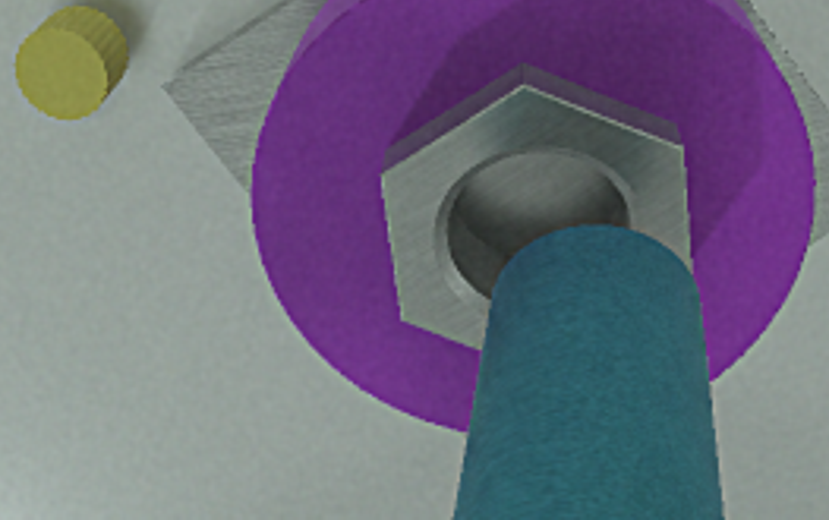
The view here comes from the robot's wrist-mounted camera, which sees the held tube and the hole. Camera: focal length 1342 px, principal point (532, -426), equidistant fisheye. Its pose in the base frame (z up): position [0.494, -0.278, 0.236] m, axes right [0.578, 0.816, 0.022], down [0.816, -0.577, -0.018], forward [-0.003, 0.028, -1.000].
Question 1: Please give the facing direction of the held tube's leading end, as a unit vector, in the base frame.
[0.02, 0.08, -1.00]

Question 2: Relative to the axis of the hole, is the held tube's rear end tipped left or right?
left

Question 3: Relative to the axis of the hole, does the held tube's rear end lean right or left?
left

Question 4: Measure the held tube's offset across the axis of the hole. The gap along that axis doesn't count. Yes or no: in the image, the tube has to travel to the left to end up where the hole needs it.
Yes

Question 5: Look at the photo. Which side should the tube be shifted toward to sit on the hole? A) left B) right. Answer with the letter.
A

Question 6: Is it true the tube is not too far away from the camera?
Yes

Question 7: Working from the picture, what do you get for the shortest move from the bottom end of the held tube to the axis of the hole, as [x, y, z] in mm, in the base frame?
[-1.5, -7.1, 0.0]

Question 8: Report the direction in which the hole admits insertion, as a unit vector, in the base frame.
[0.00, 0.00, -1.00]

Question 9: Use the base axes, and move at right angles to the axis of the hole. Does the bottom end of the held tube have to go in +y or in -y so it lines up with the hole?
-y
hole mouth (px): (539, 240)
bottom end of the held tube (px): (595, 313)
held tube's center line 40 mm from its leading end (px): (589, 495)
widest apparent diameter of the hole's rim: 187 px
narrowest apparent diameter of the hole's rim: 158 px
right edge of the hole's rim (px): (633, 231)
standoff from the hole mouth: 28.3 mm
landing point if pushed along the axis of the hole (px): (583, 223)
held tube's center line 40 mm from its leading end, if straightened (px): (618, 487)
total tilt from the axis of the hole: 4.8°
